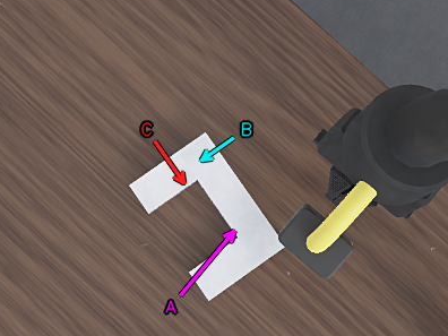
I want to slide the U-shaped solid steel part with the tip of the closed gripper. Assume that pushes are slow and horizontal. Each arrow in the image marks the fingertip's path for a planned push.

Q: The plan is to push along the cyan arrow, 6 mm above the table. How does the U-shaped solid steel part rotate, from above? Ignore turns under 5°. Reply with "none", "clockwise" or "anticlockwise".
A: anticlockwise
